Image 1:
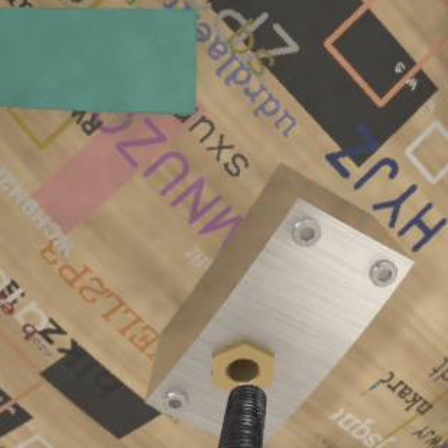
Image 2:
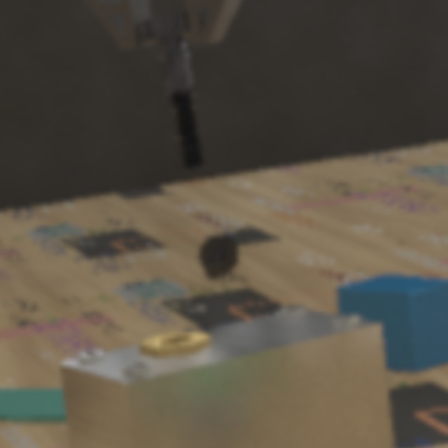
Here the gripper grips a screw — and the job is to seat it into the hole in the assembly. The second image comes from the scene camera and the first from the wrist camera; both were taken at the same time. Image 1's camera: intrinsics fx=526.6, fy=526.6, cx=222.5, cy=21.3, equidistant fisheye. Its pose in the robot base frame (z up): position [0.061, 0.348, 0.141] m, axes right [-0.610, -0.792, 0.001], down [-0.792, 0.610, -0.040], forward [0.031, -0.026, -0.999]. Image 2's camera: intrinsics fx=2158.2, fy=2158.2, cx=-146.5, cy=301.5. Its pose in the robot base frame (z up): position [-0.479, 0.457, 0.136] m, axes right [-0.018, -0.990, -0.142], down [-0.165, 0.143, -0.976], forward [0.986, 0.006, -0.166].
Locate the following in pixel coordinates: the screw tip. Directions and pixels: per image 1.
[247, 398]

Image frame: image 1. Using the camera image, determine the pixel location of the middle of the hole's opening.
[243, 371]

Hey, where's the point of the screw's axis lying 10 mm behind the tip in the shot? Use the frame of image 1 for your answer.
[242, 434]

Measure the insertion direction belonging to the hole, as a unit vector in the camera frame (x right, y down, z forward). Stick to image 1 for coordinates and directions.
[0.00, 0.04, 1.00]

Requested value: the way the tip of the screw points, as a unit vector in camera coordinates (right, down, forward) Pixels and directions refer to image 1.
[0.12, 0.12, 0.99]

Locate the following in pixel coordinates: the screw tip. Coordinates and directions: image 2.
[194, 169]

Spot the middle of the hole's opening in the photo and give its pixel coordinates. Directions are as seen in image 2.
[174, 339]

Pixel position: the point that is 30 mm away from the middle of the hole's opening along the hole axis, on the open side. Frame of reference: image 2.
[158, 209]

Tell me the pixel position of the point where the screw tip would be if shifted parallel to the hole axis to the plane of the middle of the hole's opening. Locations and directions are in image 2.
[212, 319]

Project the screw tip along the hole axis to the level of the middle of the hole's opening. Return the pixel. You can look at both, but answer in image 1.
[240, 298]

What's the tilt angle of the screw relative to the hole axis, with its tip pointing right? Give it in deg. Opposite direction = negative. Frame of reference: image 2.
+4

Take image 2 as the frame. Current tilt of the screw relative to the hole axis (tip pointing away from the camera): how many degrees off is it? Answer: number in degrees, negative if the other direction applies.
-7

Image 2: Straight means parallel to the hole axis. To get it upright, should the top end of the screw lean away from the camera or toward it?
toward

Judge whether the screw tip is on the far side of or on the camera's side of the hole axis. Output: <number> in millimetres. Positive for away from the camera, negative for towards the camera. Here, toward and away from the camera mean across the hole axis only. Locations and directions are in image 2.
+18.1

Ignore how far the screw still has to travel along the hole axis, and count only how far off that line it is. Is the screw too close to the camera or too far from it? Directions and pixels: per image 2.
Too far
